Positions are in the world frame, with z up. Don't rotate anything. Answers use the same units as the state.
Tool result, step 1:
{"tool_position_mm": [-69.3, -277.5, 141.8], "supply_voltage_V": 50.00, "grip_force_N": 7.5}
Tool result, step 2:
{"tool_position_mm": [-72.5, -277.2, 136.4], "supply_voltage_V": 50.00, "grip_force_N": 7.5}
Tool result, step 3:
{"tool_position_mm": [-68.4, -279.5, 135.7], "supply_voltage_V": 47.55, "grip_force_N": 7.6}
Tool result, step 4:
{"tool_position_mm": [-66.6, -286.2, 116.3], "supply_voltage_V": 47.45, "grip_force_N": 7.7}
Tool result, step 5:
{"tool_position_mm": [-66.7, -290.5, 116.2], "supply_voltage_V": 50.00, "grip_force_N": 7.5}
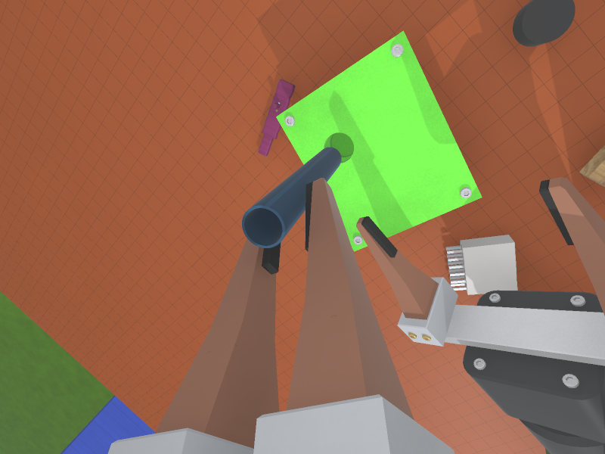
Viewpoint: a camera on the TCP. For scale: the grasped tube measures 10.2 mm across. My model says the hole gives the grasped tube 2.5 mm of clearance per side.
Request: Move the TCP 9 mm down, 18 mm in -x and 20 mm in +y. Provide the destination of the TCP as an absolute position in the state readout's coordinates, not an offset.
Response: [-84.7, -270.5, 107.2]
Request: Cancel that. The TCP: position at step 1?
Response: [-69.3, -277.5, 141.8]
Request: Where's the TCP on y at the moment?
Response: -290.5 mm
